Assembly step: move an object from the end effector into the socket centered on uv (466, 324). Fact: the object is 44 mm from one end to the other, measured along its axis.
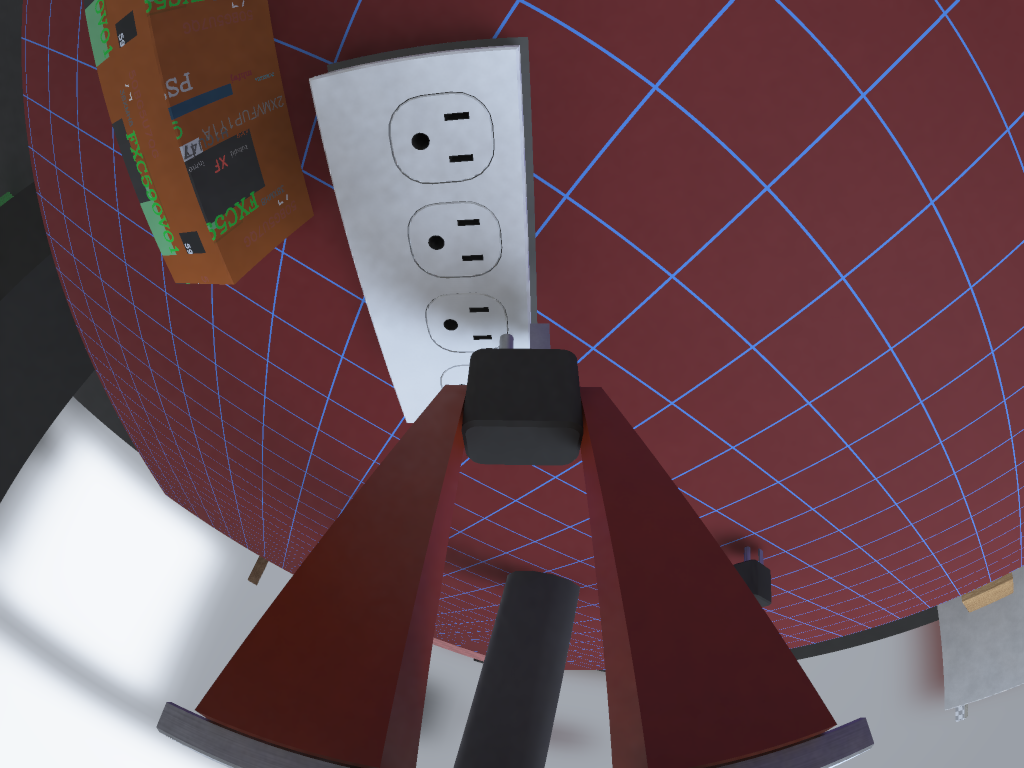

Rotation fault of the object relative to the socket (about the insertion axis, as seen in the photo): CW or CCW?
CW
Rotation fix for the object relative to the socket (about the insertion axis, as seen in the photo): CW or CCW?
CCW
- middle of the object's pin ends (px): (524, 337)
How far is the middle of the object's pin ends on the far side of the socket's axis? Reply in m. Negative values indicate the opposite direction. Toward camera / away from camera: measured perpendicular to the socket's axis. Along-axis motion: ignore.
-0.003
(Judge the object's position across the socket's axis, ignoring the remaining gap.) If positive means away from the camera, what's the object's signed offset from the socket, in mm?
-3 mm
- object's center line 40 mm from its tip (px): (522, 436)
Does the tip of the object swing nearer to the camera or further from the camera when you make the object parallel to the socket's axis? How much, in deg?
further, 4°
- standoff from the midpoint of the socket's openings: 0.008 m
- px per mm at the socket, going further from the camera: 2.2
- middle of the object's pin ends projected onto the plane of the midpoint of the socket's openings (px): (524, 323)
